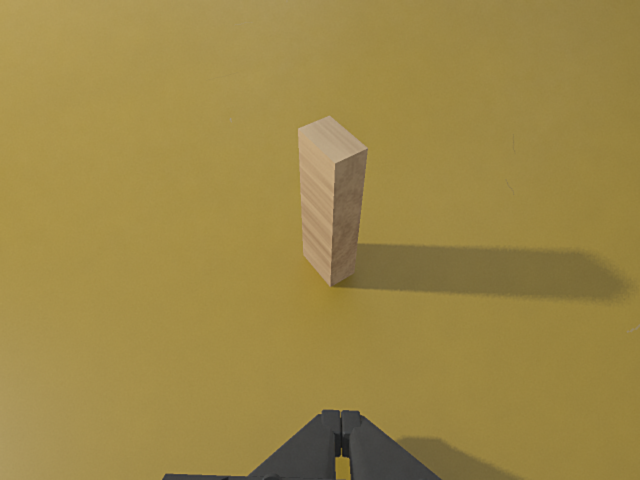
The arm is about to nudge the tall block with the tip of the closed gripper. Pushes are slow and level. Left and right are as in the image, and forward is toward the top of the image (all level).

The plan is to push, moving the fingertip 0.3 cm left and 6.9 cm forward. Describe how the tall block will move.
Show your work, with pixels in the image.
The push goes from [340, 421] to [329, 259].
In the image, it goes mostly up.
The center of mass is at [330, 210]. Projected to the push's height, it's at [329, 242].
The push's line passes through the center of mass.
Pushing up, through the center of mass, slides it with almost no turn.
Answer: It slides along with almost no turn.
